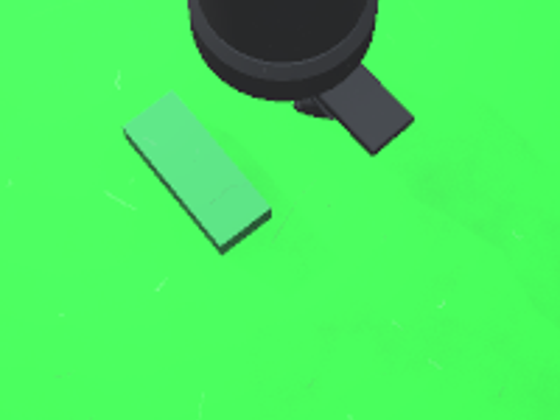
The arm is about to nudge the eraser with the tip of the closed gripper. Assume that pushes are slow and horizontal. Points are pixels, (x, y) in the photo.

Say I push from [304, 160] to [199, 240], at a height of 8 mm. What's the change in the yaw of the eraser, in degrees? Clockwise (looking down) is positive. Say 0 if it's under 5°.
54
